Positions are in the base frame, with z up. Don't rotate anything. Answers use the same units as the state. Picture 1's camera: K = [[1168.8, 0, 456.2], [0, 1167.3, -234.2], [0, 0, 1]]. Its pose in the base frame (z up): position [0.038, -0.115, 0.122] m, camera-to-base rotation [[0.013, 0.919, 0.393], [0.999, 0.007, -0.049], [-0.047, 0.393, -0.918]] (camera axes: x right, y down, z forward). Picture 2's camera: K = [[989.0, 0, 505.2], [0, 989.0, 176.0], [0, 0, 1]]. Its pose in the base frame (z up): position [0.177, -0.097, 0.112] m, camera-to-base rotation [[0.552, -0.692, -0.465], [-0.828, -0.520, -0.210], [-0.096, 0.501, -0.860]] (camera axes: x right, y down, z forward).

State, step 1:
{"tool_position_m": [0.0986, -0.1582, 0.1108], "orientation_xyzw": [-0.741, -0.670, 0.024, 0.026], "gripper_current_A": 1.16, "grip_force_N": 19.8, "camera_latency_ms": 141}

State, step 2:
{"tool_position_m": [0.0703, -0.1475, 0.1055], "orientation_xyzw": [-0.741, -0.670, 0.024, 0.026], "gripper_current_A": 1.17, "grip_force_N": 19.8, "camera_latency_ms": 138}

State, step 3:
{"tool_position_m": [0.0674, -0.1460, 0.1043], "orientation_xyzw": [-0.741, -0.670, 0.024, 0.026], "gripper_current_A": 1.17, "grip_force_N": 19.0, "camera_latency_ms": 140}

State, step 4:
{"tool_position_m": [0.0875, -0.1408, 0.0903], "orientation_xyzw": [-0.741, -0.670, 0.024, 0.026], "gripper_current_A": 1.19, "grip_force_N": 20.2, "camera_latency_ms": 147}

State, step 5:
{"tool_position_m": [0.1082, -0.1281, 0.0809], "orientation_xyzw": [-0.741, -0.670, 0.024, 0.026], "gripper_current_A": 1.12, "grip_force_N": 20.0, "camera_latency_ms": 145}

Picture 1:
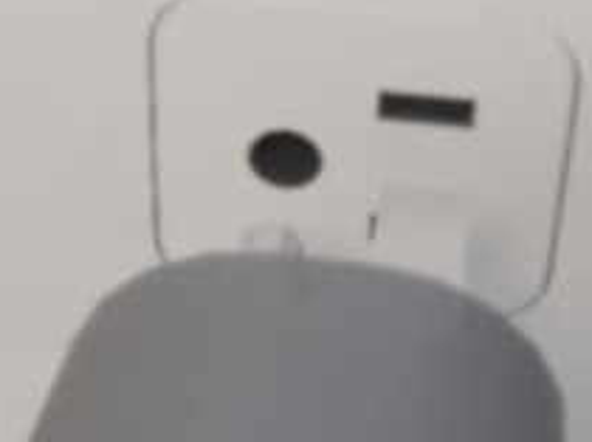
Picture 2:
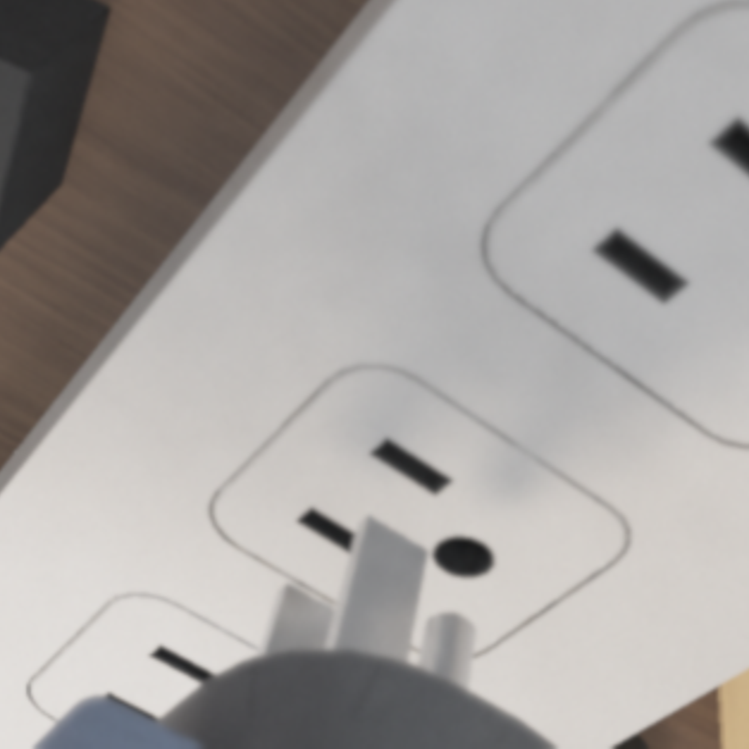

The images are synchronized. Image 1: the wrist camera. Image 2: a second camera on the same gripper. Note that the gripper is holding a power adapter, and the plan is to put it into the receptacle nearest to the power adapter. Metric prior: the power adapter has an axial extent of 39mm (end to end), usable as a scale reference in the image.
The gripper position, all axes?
[0.1082, -0.1281, 0.0809]
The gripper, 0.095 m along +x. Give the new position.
[0.2032, -0.1281, 0.0809]
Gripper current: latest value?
1.12 A
